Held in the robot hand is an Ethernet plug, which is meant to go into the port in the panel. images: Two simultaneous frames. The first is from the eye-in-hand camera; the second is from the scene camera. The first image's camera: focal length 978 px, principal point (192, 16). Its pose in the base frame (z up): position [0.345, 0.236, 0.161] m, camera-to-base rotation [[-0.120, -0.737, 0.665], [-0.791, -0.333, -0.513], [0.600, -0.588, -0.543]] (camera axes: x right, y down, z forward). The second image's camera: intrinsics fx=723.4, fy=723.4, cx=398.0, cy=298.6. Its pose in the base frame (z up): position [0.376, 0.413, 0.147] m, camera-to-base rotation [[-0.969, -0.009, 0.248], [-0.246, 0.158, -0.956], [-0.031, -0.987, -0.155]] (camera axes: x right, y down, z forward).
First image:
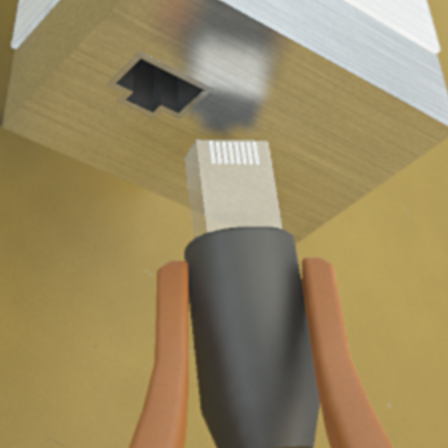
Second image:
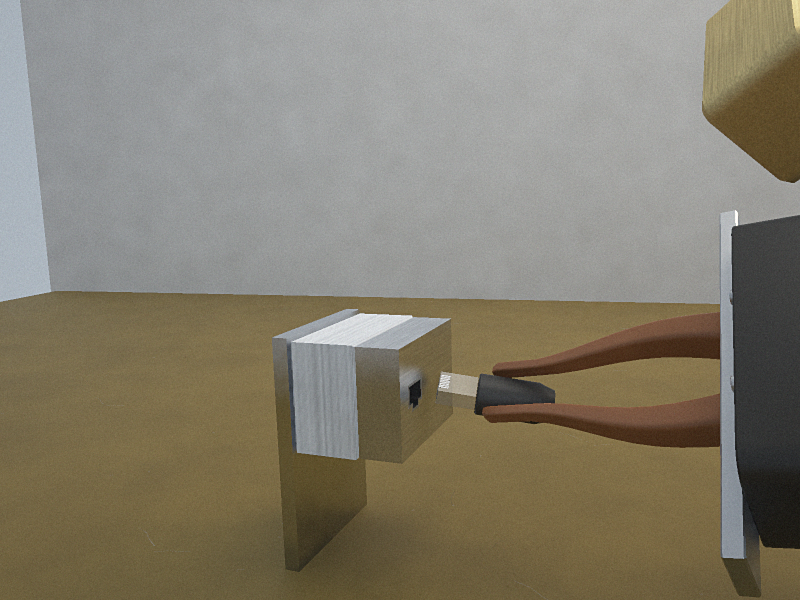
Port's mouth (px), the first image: (160, 86)
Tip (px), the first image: (225, 148)
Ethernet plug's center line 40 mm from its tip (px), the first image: (263, 422)
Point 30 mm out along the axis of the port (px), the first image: (157, 257)
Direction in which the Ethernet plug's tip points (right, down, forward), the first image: [-0.11, -0.85, 0.51]
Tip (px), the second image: (438, 387)
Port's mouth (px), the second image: (415, 392)
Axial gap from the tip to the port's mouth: 4.3 mm
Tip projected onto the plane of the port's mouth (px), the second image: (427, 386)
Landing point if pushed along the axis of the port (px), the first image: (224, 127)
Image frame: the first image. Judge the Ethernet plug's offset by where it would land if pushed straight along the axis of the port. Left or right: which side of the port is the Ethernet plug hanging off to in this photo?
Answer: right
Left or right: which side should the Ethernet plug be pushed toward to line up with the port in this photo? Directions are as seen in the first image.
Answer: left
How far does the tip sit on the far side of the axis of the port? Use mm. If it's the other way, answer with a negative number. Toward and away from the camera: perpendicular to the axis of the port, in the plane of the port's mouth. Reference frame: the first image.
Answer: 9.8
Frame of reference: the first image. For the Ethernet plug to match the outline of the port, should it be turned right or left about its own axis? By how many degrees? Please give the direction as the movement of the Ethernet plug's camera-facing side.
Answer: Right, 22°
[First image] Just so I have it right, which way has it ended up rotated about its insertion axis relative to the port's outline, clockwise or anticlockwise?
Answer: Anticlockwise
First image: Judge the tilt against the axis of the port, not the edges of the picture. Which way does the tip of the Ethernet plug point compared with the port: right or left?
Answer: Left
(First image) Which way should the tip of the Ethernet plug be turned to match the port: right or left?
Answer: Right
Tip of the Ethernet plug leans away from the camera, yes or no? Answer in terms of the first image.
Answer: No
